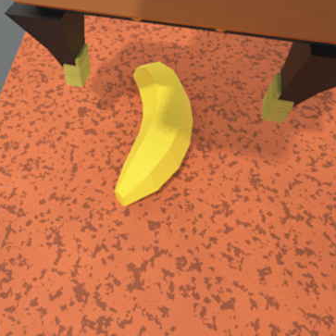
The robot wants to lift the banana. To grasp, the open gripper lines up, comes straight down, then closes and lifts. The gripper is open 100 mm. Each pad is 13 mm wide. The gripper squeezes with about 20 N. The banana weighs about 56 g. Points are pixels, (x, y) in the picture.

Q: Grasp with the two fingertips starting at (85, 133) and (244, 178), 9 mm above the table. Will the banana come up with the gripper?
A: Yes
